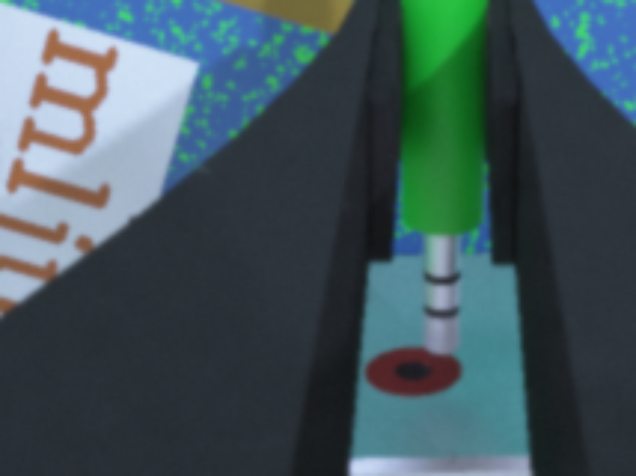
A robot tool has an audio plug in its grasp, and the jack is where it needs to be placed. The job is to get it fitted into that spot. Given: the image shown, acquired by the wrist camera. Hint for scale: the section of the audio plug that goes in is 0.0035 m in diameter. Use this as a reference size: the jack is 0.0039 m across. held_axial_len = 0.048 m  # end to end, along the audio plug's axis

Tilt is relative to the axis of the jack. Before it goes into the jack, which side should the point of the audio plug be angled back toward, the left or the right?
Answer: It should be angled back toward the right.
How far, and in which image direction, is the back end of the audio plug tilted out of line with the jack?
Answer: 2° to the right
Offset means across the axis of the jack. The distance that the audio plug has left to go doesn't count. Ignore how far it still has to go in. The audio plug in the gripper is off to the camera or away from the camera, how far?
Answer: To the camera, 2.9 mm.
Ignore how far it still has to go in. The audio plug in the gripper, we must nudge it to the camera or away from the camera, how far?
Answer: Away from the camera, 2.9 mm.
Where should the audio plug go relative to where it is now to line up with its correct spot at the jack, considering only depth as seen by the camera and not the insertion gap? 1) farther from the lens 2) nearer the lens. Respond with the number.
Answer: 1
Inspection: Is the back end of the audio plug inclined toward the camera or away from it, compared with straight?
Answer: The back end is inclined 3° toward the camera.
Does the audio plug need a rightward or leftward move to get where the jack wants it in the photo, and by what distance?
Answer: Leftward, 2.8 mm
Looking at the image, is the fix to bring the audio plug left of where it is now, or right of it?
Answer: The fix is to bring it left.
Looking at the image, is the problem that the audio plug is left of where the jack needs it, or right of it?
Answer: It's right of it.
